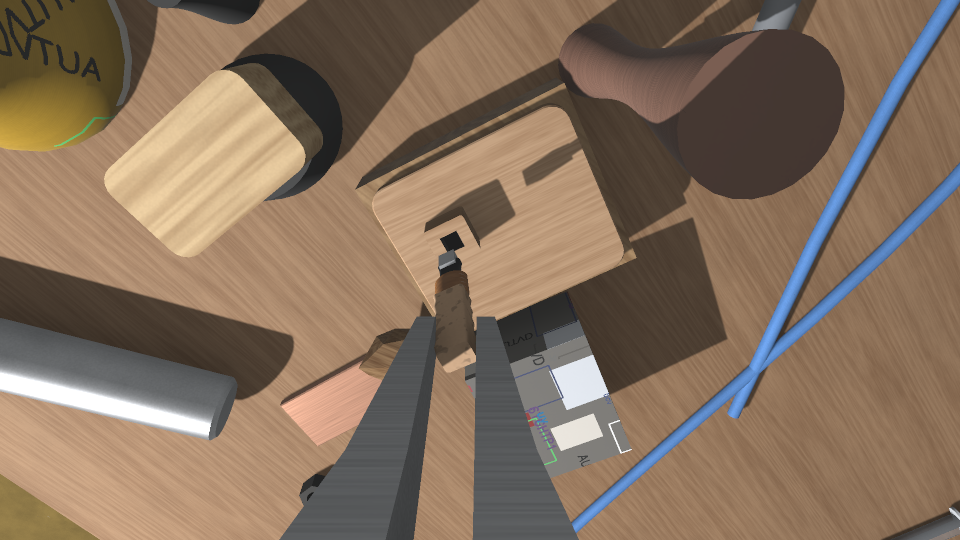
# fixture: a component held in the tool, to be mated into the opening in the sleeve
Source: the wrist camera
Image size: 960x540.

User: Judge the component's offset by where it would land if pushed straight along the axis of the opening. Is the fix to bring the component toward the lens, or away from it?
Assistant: Toward the lens, 1.0 mm.
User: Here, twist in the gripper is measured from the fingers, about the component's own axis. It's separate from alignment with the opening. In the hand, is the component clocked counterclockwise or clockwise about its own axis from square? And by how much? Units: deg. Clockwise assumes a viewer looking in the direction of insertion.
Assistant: 24.4 degrees counterclockwise
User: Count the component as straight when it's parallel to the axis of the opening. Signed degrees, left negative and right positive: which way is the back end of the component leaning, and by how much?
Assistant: +2.6°
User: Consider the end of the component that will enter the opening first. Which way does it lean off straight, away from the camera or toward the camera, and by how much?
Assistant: Toward the camera, 3.4°
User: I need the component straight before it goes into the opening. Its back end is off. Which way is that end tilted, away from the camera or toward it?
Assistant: Away from the camera.
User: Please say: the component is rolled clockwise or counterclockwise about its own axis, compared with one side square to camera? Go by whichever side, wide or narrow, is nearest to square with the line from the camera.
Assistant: Counterclockwise
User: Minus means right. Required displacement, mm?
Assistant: -0.9 mm
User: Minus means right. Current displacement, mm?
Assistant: 0.9 mm
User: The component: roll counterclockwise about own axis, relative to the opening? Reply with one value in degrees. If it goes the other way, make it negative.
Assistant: -1.7
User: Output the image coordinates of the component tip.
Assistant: (449, 258)
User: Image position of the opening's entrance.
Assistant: (452, 242)
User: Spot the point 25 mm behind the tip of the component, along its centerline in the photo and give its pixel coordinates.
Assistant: (452, 296)
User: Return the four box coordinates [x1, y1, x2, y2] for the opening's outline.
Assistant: [440, 231, 464, 253]
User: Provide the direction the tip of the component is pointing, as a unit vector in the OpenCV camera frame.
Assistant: [-0.08, -0.46, 0.88]
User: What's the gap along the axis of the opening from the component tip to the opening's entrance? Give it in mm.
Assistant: 12.6 mm
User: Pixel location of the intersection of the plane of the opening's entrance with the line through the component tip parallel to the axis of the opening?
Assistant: (449, 245)
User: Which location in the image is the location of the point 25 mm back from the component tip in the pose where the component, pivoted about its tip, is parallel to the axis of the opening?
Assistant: (448, 291)
